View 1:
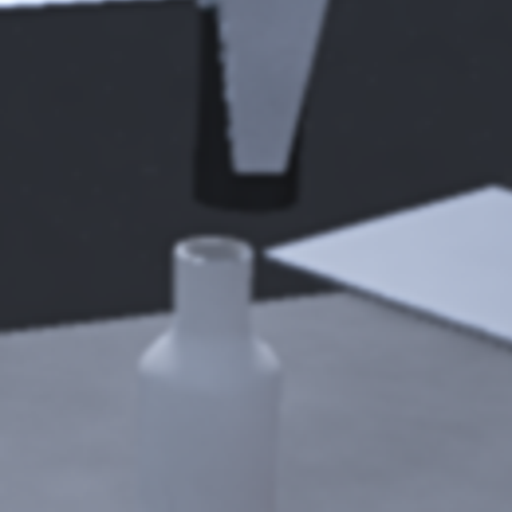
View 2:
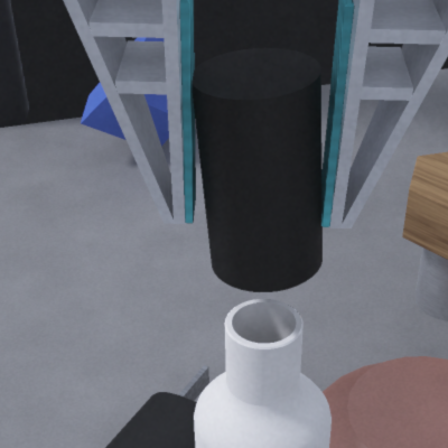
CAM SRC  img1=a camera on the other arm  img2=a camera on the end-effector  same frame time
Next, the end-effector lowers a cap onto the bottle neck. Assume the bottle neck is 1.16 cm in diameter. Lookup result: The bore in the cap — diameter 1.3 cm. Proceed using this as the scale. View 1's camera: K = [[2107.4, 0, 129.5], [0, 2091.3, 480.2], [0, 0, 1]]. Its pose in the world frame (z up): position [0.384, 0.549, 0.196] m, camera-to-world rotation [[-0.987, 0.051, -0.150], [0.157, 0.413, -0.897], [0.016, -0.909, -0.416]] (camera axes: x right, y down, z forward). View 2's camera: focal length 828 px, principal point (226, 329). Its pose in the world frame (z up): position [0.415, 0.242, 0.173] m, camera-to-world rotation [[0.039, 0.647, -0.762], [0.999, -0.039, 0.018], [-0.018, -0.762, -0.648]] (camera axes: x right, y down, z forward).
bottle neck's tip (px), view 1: (214, 250)
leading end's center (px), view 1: (245, 200)
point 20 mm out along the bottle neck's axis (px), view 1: (218, 121)
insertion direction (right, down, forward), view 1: [-0.02, 0.91, 0.42]
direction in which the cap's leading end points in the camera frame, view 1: [-0.03, 0.93, 0.35]
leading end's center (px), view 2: (266, 260)
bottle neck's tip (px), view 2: (263, 322)
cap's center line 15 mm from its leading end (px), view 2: (261, 167)
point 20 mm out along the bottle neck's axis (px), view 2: (265, 205)
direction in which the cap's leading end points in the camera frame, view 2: [0.08, 0.77, 0.63]
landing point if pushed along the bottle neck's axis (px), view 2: (266, 303)
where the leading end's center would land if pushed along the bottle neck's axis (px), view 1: (243, 250)

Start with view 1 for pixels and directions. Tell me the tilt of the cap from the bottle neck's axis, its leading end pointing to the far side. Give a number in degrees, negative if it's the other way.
-4

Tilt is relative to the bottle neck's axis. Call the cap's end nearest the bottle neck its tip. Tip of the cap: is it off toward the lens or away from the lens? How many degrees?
Toward the lens, 4°

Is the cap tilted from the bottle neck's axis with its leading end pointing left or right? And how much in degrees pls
left, 1°
